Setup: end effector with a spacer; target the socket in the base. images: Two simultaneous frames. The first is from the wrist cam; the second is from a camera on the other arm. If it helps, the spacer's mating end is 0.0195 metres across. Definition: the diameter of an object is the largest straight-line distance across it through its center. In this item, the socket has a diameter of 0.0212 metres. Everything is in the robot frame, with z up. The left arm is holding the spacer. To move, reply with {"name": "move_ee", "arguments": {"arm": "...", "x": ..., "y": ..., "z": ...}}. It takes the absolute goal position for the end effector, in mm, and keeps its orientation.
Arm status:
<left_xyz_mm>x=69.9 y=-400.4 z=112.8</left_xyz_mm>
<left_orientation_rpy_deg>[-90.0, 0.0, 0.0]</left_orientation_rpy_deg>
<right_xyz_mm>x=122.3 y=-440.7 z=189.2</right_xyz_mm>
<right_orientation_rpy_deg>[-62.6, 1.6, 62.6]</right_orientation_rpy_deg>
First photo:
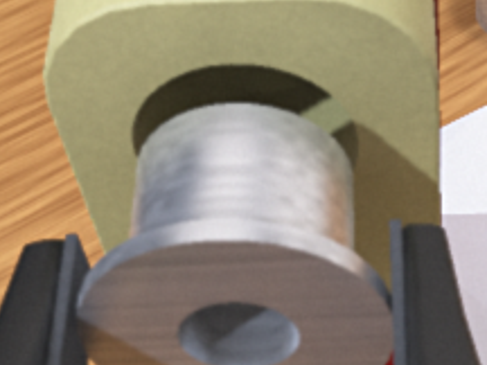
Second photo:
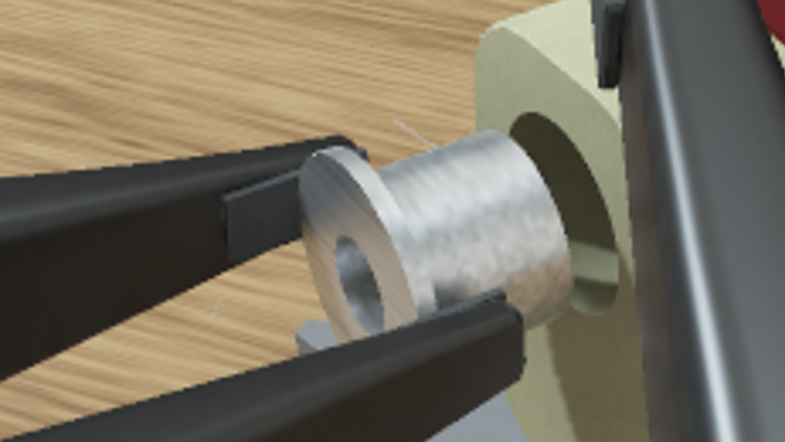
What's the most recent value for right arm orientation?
[-62.6, 1.6, 62.6]
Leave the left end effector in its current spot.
{"name": "move_ee", "arguments": {"arm": "left", "x": 69.9, "y": -400.4, "z": 112.8}}
